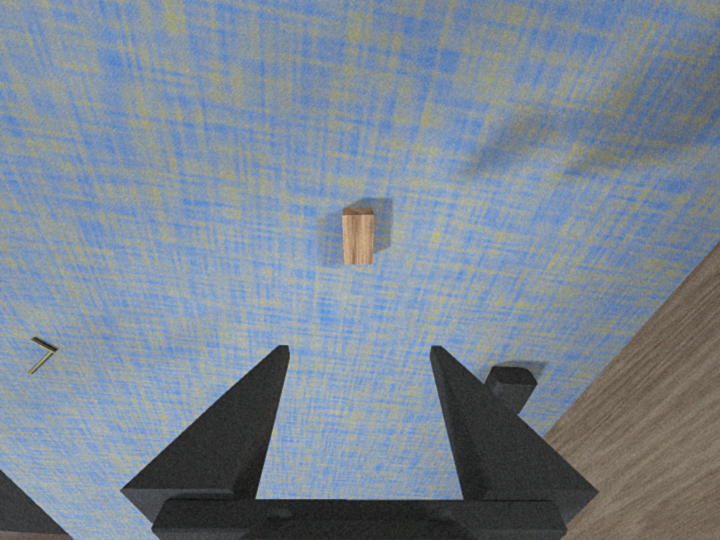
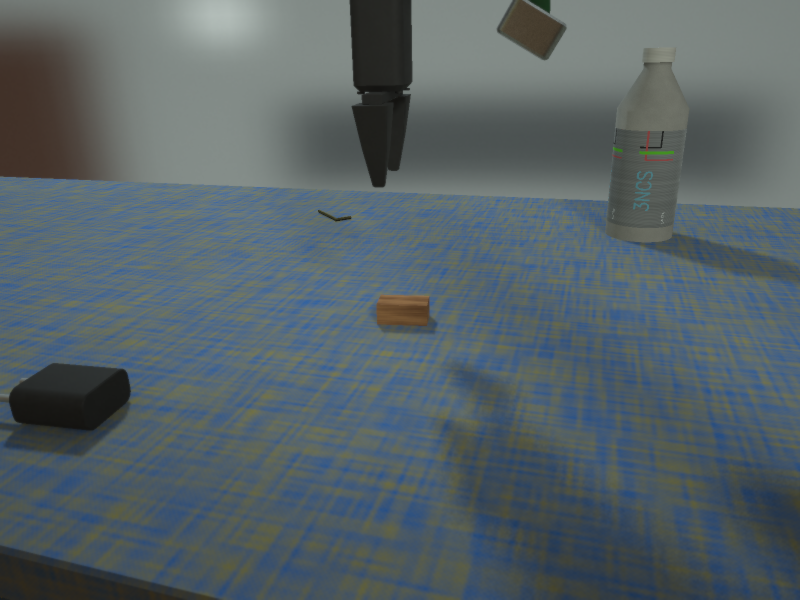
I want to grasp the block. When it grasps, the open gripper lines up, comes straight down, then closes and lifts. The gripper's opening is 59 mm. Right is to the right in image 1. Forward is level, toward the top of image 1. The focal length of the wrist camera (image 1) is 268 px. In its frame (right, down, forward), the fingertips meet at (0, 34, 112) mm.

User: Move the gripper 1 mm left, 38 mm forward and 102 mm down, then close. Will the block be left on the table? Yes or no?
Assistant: Yes

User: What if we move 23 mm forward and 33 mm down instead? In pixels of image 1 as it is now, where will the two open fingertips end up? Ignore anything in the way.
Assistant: (298, 262) and (421, 263)

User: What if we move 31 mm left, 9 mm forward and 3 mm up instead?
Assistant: (205, 341) and (356, 341)

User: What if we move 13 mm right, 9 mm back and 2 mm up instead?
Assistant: (321, 368) and (459, 368)

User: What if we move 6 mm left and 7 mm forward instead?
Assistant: (272, 338) and (417, 339)

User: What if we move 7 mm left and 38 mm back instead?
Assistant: (285, 405) and (405, 406)

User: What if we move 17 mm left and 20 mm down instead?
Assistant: (263, 318) and (384, 318)

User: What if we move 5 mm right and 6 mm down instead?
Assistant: (302, 339) and (437, 340)

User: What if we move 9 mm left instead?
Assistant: (268, 350) and (408, 350)
